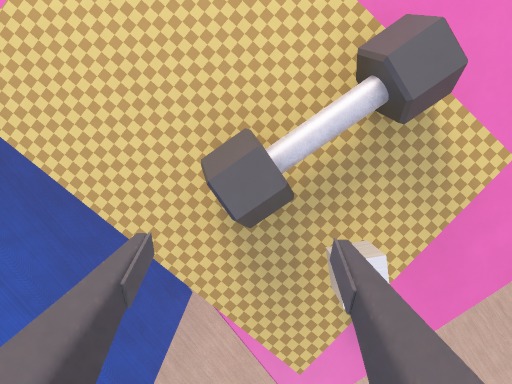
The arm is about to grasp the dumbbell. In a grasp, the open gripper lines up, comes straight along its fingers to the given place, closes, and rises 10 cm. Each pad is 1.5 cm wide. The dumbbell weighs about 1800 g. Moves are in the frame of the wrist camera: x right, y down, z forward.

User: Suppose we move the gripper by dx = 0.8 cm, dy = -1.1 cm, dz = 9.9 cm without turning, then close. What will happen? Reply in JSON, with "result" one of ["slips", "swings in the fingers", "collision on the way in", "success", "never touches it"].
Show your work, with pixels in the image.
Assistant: Open fingertips: (201, 210) and (311, 214)
Their height above the table: 1.9 cm
Way in: clear.
The fingers overlap it by 2.8 cm from their tips.
They meet a corner or a slope.
That's too steep for friction to hold.
Answer: {"result": "slips"}
